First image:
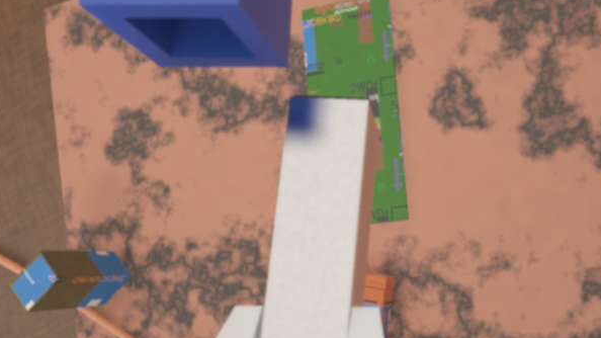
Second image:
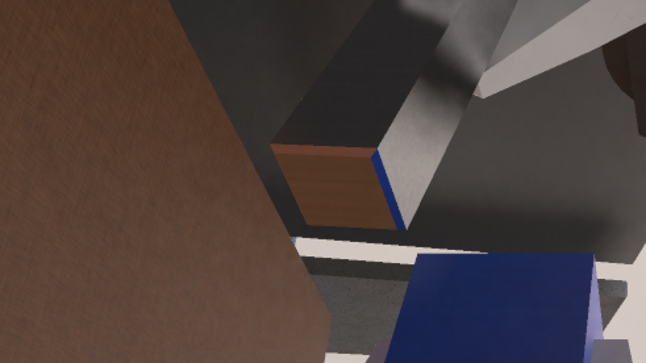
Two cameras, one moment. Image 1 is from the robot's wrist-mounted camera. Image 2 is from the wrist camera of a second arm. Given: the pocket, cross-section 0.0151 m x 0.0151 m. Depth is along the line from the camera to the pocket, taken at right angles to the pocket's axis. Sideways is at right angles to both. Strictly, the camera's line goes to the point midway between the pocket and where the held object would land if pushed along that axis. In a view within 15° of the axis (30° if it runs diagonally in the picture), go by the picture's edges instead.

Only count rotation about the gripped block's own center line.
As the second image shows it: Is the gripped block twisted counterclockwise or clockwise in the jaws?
clockwise
